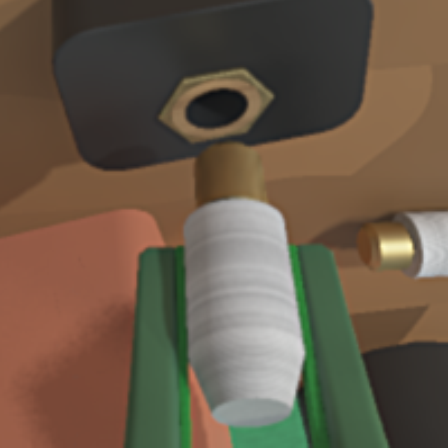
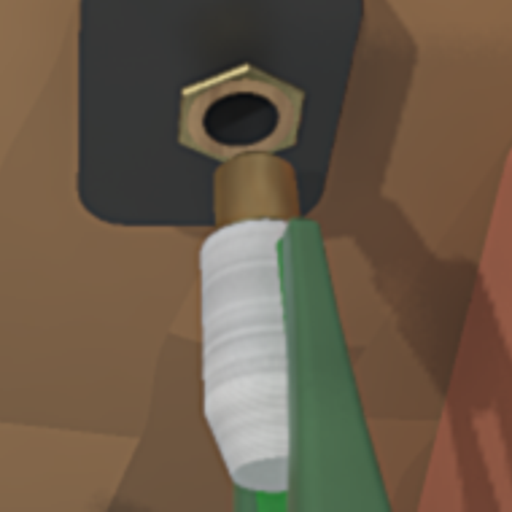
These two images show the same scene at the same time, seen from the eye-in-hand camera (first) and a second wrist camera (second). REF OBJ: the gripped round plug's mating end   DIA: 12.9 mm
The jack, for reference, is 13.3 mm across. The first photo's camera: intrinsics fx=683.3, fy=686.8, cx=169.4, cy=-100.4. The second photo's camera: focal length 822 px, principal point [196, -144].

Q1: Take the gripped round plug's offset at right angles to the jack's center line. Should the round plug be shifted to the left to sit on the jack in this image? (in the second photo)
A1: Yes
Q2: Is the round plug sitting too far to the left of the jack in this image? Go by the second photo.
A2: No
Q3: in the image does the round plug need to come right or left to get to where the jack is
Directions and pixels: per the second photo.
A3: left
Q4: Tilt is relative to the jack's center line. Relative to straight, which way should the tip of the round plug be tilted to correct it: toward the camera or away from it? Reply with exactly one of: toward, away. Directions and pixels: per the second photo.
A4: away
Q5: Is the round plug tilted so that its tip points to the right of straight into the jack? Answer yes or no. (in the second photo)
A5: yes
